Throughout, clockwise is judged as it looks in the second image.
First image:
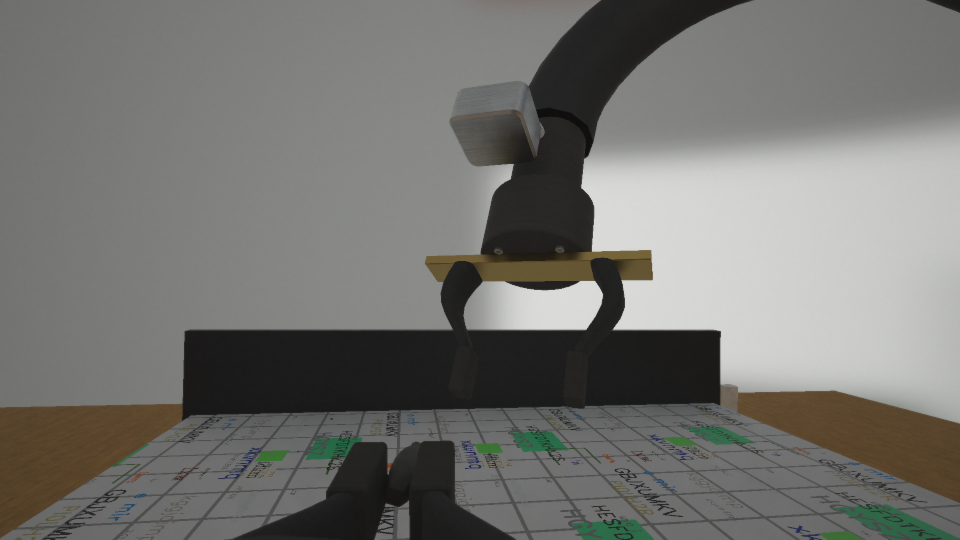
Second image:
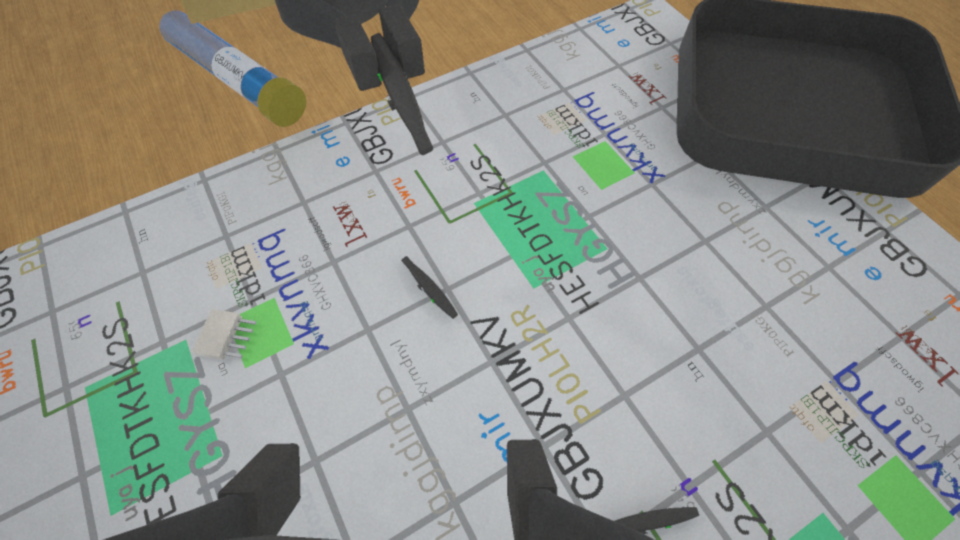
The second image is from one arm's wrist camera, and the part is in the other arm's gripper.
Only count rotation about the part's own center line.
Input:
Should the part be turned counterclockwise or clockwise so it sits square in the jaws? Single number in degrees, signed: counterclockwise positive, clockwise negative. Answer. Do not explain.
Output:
-17
